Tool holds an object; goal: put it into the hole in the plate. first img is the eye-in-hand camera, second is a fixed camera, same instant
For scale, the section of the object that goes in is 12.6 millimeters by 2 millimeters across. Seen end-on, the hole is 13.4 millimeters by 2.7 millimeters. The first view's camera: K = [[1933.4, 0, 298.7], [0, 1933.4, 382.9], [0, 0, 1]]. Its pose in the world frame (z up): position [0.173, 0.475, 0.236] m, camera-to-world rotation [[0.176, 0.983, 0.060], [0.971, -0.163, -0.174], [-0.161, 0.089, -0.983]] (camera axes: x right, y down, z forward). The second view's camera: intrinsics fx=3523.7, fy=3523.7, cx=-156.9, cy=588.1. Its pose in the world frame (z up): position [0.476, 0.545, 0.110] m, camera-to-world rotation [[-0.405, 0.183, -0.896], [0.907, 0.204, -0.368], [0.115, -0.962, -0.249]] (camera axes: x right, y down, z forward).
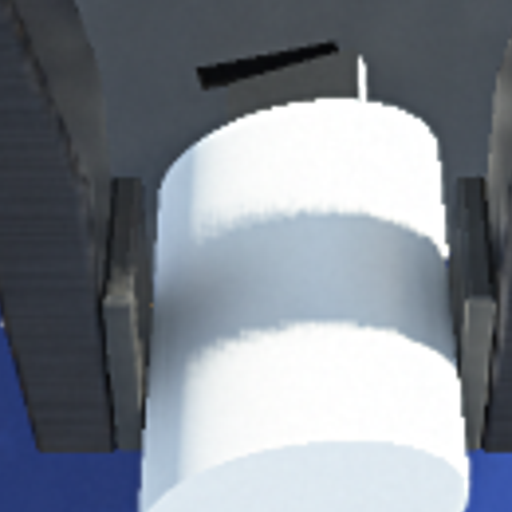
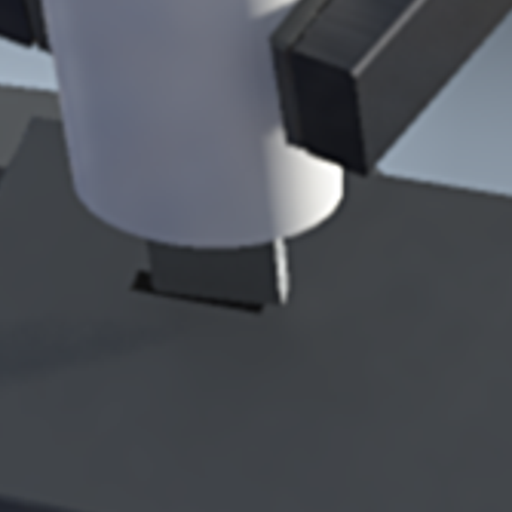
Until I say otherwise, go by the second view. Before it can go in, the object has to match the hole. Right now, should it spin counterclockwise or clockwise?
clockwise
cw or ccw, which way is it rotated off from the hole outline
ccw
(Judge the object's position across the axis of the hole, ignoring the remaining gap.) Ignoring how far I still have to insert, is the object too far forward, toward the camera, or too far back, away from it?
It's too far forward.
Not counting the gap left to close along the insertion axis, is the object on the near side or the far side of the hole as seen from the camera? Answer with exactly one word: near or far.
near
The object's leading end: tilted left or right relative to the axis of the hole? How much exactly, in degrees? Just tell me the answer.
Left, 1.3°
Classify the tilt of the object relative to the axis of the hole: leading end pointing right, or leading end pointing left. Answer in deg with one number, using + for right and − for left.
-1.3
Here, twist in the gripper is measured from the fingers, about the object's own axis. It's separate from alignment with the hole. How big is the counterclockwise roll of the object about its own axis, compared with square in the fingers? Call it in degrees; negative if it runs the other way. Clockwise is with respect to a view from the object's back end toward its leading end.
19.3
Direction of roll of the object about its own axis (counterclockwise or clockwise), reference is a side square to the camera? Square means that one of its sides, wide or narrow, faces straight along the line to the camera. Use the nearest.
Clockwise
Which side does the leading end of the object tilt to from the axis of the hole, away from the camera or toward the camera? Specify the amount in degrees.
Toward, 1.1°
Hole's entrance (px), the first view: (268, 65)
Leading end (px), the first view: (295, 73)
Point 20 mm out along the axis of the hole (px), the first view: (266, 212)
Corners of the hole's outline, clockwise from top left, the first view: (194, 68), (335, 40), (342, 63), (202, 90)
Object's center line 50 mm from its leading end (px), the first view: (300, 481)
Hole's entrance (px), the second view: (198, 291)
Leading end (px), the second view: (220, 291)
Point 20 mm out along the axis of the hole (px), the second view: (174, 151)
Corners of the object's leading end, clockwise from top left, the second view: (161, 276), (284, 290), (280, 305), (157, 291)
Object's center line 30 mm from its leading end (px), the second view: (191, 67)
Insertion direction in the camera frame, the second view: [0.19, 0.58, 0.79]
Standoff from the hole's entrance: 1.3 mm
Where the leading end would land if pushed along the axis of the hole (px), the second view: (221, 299)
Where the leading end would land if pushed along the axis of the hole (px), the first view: (295, 64)
